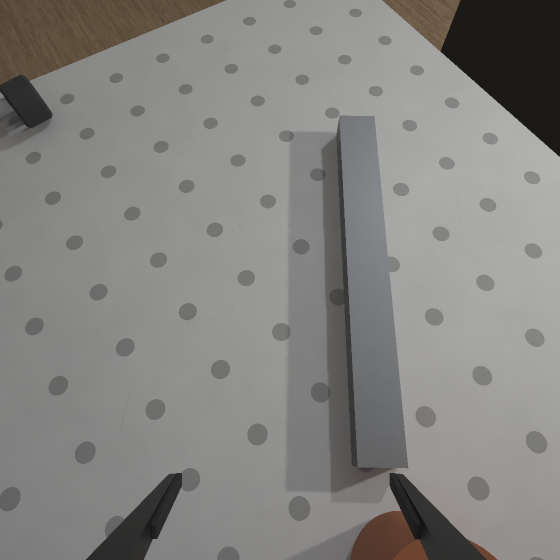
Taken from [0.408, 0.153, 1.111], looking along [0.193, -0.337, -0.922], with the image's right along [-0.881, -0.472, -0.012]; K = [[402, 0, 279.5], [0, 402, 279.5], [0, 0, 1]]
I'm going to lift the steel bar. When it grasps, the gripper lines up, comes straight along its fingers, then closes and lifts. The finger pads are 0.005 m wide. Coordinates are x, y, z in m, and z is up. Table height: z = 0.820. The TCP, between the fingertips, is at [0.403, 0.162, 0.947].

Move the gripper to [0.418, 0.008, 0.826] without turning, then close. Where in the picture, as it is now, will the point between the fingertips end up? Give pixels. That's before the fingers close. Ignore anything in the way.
[360, 265]

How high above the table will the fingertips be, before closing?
0.006 m

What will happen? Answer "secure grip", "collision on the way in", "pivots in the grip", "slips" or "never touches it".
secure grip

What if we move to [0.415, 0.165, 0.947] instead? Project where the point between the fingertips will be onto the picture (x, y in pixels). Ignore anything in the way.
[253, 471]

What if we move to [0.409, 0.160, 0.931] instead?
[275, 463]

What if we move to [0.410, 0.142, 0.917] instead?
[292, 423]
